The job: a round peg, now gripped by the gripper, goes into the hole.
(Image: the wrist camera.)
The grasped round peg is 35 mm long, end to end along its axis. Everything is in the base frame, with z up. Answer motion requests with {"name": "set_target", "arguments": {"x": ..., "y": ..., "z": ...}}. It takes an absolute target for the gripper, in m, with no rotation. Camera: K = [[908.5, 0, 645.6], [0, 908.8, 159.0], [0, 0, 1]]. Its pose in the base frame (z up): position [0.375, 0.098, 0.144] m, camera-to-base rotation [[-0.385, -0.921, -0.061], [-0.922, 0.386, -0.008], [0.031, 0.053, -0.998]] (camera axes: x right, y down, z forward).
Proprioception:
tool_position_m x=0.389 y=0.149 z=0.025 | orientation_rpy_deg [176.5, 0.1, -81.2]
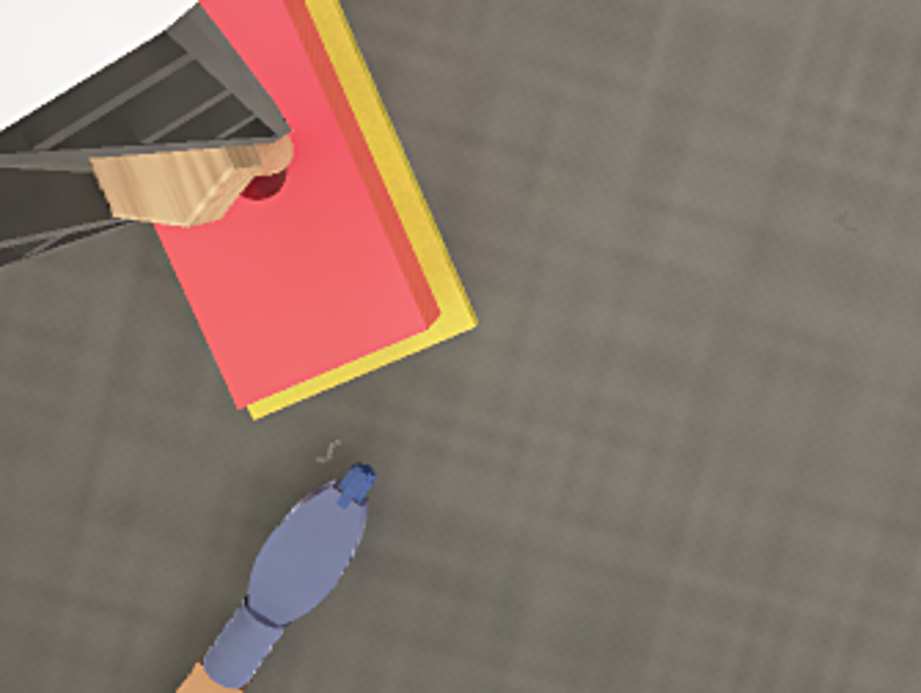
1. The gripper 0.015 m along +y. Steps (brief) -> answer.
Now at x=0.389 y=0.149 z=0.025
Move by x=0.000 y=0.015 z=0.000
x: 0.389 + 0.000 = 0.389
y: 0.149 + 0.015 = 0.164
z: 0.025 + 0.000 = 0.025
Final answer: {"name": "set_target", "arguments": {"x": 0.389, "y": 0.164, "z": 0.025}}
